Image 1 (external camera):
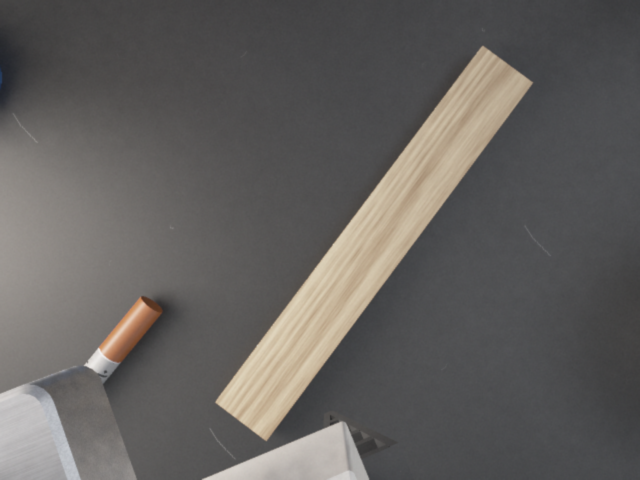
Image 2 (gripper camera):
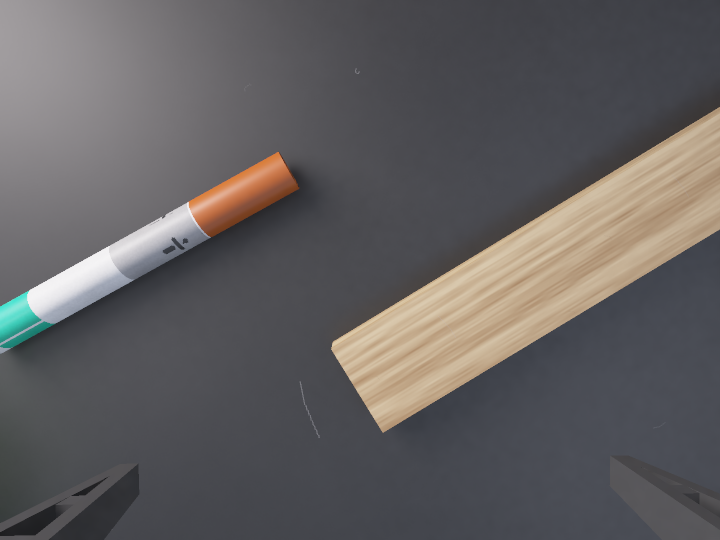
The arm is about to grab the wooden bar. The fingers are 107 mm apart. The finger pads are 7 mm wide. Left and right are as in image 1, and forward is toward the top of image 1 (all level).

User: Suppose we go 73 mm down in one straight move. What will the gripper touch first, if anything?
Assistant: Nothing
